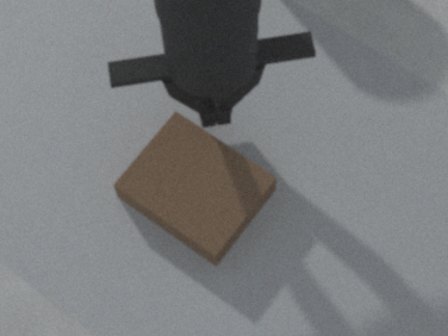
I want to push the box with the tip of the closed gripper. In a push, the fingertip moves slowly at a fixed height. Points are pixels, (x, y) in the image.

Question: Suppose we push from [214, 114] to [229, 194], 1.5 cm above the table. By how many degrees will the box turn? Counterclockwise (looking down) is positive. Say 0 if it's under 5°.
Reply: -23
